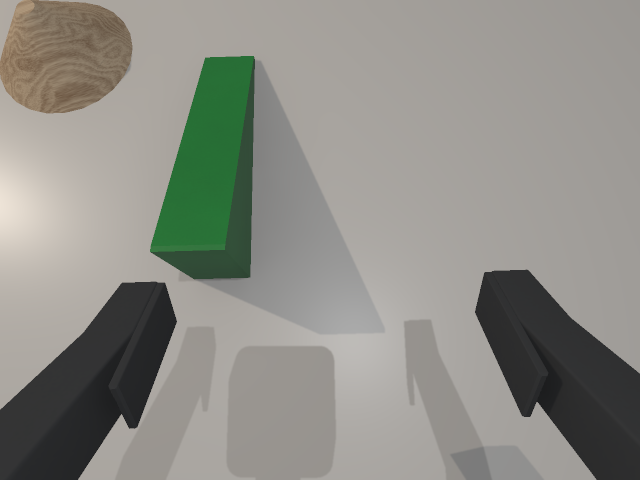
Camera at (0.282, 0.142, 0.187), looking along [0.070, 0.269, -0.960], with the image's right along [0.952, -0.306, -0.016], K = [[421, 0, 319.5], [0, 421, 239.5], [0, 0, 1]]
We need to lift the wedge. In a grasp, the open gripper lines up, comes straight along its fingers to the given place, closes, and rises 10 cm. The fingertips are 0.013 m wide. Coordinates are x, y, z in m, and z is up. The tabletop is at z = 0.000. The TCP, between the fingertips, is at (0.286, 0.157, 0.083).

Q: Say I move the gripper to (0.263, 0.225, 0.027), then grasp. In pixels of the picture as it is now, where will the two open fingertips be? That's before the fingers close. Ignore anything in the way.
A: (131, 181) and (313, 175)

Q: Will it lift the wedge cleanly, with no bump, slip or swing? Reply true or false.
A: true

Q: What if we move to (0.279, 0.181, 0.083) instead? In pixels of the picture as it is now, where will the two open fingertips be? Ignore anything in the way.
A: (126, 224) and (416, 214)

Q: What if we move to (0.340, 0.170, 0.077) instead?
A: (358, 200) and (630, 191)

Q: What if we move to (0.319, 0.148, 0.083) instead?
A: (310, 295) and (618, 285)

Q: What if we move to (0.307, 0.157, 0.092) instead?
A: (247, 269) and (574, 258)

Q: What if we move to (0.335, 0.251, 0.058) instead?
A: (269, 32) and (472, 25)

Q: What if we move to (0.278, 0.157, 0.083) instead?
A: (141, 311) and (449, 301)

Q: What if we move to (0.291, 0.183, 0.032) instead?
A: (217, 252) and (415, 245)
